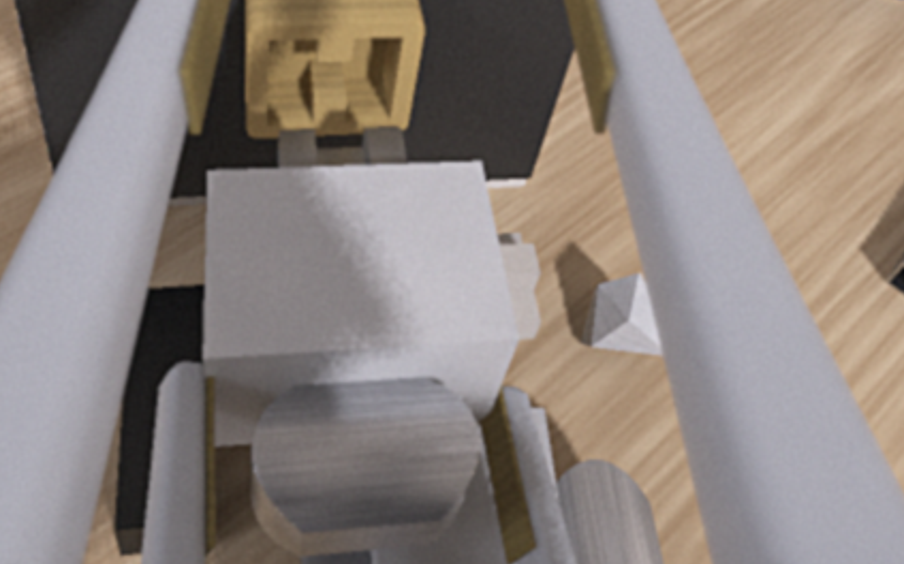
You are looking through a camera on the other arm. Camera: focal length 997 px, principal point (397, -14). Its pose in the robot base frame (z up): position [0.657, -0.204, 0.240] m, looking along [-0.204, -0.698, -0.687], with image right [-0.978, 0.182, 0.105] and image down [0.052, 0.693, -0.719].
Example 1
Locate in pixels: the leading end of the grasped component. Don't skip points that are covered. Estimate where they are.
(336, 162)
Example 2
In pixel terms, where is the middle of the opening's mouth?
(332, 82)
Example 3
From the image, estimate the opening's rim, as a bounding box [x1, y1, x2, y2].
[266, 37, 402, 125]
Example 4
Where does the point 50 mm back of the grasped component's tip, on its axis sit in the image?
(359, 424)
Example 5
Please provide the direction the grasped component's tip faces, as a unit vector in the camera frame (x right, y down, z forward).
[-0.11, -0.70, 0.71]
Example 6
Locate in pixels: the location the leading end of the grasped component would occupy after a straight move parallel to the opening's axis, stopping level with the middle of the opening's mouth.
(329, 101)
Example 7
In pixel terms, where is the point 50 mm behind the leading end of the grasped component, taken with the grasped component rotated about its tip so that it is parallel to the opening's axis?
(366, 423)
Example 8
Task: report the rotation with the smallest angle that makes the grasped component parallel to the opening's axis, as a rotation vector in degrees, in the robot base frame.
[0, 0, 1]
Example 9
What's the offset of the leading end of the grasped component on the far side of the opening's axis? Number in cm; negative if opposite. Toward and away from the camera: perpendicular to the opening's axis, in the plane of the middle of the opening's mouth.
0.56
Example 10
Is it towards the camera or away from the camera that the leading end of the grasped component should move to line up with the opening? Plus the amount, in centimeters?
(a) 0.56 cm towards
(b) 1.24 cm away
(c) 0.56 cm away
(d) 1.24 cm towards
a
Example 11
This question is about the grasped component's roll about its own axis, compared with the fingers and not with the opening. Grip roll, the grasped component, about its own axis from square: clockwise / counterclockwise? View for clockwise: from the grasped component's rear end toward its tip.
counterclockwise
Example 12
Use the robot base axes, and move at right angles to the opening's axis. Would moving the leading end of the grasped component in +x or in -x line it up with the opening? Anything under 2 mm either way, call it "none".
none
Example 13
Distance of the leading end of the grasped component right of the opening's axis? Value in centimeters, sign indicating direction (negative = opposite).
-0.11
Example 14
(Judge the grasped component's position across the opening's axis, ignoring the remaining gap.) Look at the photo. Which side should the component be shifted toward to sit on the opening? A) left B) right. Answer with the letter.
B
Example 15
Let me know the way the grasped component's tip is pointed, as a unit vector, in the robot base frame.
[-0.07, -1.00, 0.00]
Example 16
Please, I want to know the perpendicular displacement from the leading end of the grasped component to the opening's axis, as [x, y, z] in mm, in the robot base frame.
[-0.3, 0.0, 5.7]
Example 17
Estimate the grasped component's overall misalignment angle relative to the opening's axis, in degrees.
1.3°
